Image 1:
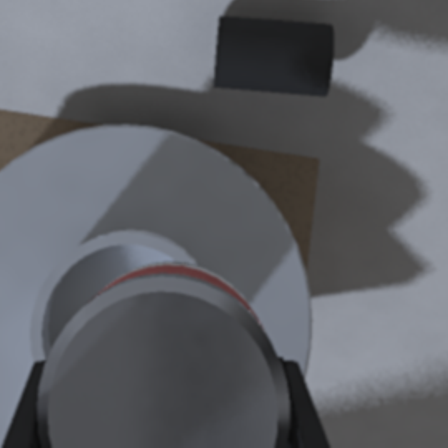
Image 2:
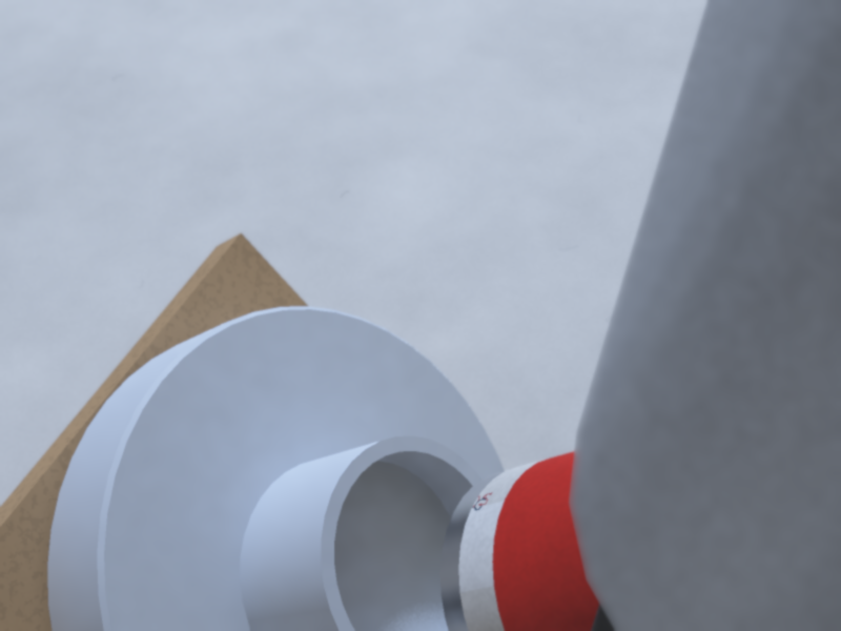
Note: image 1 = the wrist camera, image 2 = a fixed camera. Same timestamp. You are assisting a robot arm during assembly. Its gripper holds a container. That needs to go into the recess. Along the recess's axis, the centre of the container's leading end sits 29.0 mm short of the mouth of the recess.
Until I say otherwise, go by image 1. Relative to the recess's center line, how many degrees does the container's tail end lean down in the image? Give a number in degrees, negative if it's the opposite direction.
0.0
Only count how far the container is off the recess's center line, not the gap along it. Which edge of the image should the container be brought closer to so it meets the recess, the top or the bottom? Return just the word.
top
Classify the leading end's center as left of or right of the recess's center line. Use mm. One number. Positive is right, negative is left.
10.5
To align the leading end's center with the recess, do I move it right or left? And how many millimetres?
left, 10.5 mm
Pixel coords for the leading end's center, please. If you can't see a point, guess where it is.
[170, 359]
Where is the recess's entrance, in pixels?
[125, 330]
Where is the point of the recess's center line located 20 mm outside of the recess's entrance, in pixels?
[120, 345]
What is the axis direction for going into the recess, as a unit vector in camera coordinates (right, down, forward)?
[-0.01, 0.20, 0.98]
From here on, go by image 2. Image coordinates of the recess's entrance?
[423, 561]
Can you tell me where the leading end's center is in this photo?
[521, 594]
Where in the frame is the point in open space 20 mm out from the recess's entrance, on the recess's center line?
[503, 547]
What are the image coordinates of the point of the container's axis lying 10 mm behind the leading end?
[569, 586]
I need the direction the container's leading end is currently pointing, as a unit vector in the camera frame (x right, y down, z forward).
[-0.67, 0.28, 0.69]
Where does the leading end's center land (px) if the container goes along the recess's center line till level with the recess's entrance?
[399, 611]
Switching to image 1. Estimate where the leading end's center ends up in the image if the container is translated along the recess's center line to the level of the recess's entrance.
[170, 336]
